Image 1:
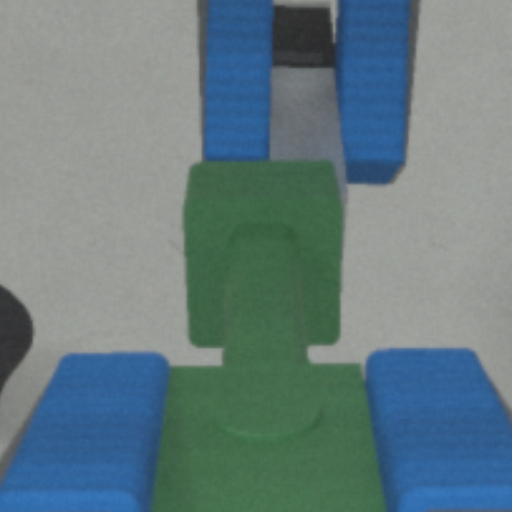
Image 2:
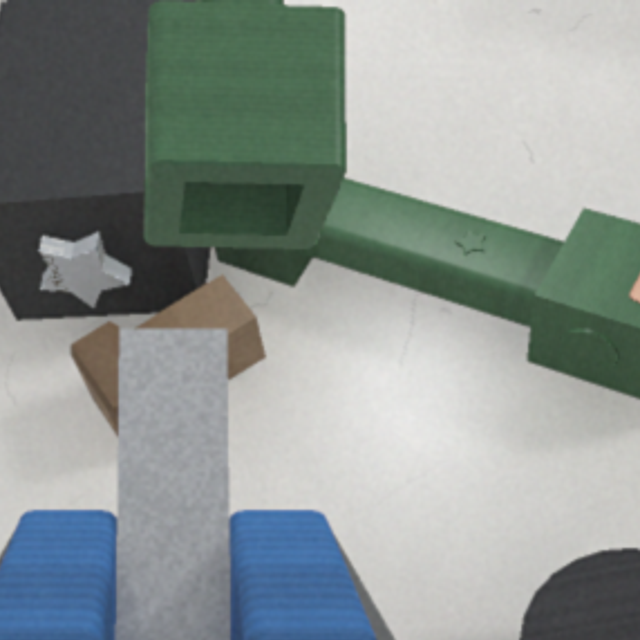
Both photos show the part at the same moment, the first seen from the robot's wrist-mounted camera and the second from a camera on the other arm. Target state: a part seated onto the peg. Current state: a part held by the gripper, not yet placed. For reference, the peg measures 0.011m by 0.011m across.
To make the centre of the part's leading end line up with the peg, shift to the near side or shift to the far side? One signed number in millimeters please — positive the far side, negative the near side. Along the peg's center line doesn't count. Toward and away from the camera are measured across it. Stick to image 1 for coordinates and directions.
+7.0
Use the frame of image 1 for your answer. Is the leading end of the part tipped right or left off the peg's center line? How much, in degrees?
left, 1°
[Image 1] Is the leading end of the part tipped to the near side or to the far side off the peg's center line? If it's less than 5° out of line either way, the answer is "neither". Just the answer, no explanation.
far side
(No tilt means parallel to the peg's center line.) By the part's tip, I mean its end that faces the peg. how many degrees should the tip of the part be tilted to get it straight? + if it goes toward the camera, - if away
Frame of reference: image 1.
+9°
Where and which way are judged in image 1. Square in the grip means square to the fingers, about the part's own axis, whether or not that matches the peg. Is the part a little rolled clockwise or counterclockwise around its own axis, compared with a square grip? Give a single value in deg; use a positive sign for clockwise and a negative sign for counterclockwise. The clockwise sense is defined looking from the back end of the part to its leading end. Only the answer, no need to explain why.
0
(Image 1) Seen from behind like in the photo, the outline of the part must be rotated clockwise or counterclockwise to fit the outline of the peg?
clockwise
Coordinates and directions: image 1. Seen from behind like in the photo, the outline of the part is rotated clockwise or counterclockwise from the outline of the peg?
counterclockwise
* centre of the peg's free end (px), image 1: (307, 228)
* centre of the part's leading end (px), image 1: (262, 231)
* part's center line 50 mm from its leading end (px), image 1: (265, 399)
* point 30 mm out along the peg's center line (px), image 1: (314, 342)
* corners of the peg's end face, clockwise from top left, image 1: (271, 192), (348, 194), (342, 262), (268, 260)
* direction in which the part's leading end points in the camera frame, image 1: [0.01, -0.53, 0.85]
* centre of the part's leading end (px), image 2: (238, 210)
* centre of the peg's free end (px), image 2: (173, 354)
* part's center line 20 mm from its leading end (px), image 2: (238, 26)
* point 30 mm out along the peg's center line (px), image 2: (173, 112)
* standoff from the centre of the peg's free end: 13.1 mm
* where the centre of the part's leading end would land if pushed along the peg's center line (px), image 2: (240, 324)
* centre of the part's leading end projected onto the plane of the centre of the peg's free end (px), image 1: (262, 186)
